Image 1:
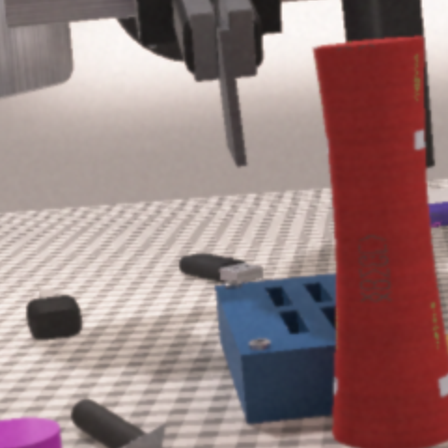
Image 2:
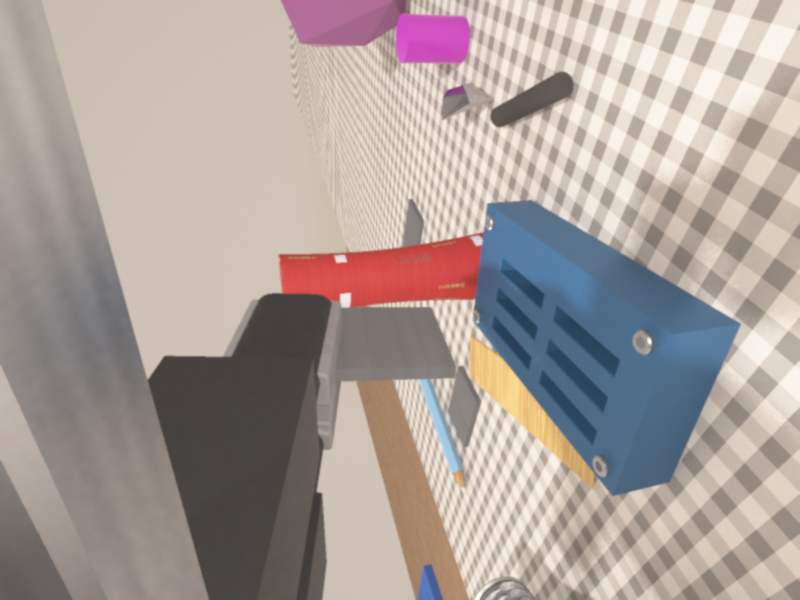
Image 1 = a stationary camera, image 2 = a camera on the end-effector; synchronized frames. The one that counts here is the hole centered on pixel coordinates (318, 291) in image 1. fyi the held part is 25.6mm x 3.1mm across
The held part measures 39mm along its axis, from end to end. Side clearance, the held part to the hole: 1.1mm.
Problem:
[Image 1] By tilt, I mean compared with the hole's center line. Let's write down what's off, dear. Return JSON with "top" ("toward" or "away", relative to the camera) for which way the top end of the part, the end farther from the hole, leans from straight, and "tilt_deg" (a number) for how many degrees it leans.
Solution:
{"top": "toward", "tilt_deg": 8}

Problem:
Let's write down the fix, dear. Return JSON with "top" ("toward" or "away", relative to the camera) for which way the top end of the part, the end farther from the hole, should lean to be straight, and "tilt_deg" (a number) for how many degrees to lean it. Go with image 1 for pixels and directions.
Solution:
{"top": "away", "tilt_deg": 8}

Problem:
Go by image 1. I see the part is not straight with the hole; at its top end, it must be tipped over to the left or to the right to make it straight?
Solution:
It must be tipped to the right.

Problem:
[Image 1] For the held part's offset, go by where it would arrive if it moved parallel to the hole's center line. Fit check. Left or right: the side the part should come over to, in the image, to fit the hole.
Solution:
Right

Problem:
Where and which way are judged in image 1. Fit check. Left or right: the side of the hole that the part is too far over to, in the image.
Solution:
Left

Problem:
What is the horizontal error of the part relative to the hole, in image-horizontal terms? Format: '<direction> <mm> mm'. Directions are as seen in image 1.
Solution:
left 20.4 mm

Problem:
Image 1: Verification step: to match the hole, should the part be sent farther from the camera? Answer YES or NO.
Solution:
NO
